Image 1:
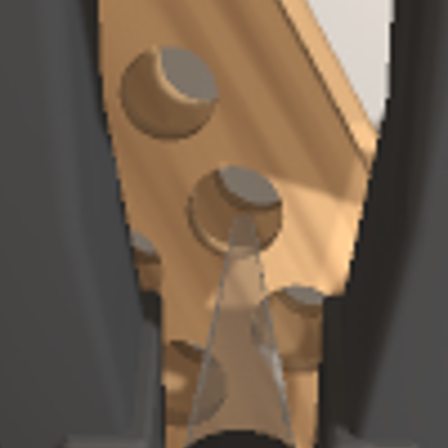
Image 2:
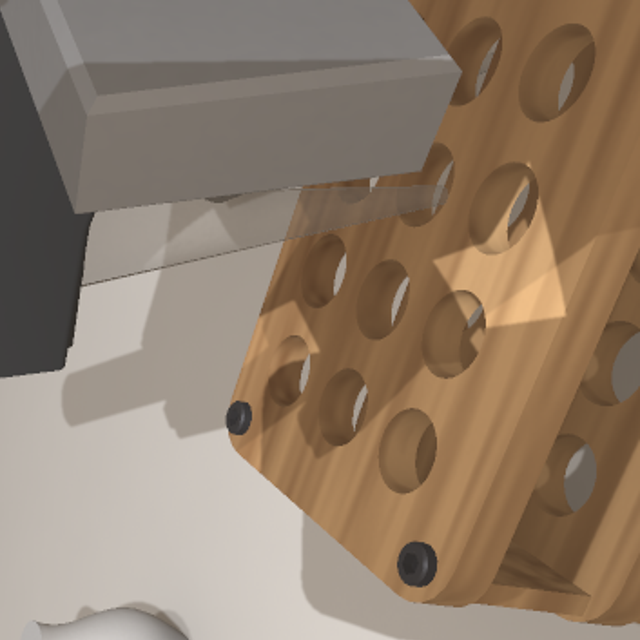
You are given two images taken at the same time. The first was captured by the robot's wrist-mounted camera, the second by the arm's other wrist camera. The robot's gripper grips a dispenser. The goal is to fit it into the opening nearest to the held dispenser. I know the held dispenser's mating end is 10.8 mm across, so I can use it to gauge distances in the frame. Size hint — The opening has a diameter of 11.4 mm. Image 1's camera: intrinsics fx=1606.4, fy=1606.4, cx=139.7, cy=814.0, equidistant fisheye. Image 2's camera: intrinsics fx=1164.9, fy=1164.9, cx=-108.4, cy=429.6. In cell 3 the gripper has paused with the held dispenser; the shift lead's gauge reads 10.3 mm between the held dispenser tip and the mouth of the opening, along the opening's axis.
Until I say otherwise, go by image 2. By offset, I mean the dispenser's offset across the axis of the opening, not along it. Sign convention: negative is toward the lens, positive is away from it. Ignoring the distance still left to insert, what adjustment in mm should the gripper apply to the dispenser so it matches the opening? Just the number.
2.6

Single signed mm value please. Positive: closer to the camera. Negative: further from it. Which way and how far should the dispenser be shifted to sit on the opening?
-2.6

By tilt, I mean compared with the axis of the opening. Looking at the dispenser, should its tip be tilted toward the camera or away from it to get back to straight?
away

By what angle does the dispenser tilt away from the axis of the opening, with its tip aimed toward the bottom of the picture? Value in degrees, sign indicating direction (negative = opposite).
-18
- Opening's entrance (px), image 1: (234, 213)
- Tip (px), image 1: (243, 222)
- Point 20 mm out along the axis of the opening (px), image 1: (213, 255)
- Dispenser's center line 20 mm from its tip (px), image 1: (242, 322)
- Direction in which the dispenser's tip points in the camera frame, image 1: [0.06, -0.79, 0.61]
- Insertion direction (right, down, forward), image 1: [0.17, -0.56, 0.81]
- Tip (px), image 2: (443, 194)
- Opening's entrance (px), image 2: (502, 208)
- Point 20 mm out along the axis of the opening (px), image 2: (359, 177)
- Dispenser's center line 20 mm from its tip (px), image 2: (279, 215)
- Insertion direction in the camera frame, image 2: [0.96, 0.14, 0.23]
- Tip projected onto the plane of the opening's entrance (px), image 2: (516, 210)
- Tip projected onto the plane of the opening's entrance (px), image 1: (253, 202)
